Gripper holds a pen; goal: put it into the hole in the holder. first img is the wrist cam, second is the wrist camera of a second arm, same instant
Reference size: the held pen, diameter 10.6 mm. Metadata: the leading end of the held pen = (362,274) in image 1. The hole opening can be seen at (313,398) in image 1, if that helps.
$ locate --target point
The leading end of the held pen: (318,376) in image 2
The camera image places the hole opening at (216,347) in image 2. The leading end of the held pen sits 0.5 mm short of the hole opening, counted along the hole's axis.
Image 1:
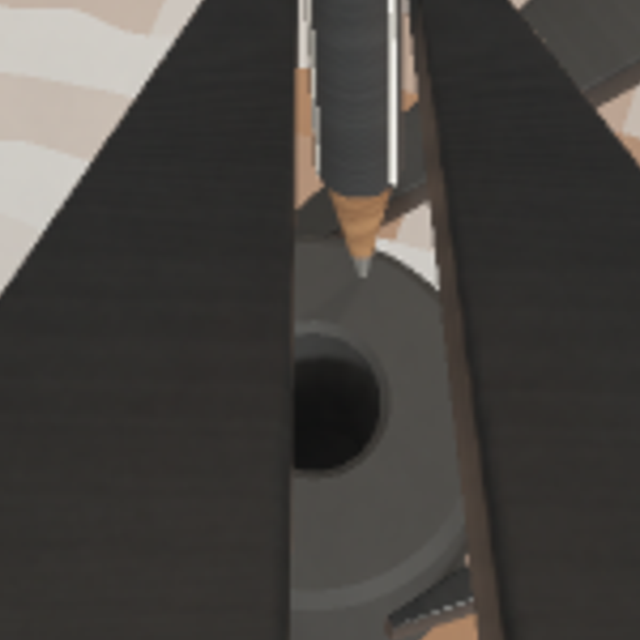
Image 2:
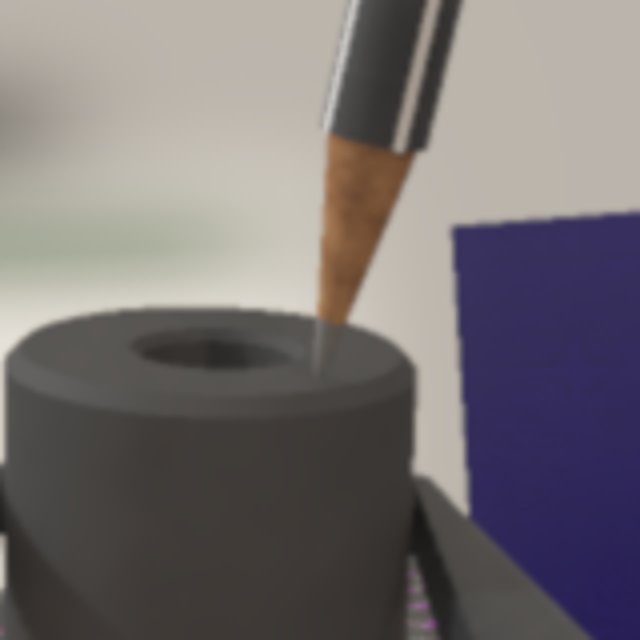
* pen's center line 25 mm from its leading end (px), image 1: (358,160)
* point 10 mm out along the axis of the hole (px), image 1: (312,372)
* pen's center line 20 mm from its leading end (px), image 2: (362,185)
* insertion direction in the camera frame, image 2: [-0.02, 0.99, 0.15]
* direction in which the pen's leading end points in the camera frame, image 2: [-0.19, 0.95, 0.23]
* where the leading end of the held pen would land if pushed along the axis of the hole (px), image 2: (318,380)
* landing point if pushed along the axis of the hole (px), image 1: (362,275)
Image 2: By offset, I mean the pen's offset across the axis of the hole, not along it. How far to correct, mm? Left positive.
10.6 mm
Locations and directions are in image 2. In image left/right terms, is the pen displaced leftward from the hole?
No
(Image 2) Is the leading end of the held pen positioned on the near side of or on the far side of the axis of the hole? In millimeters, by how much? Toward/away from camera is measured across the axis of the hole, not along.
12.7 mm to the near side
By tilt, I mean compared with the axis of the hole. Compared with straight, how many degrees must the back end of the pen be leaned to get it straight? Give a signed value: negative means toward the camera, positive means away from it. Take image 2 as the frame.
+4°
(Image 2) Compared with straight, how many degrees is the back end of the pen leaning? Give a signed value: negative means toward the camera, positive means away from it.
-4°
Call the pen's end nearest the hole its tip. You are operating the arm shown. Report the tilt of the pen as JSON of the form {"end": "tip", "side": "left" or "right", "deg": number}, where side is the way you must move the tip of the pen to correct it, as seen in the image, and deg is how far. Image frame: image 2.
{"end": "tip", "side": "right", "deg": 11}
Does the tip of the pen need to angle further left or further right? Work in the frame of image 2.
Further right
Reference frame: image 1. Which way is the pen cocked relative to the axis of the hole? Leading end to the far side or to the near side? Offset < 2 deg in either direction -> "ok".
near side
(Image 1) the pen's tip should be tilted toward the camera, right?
no
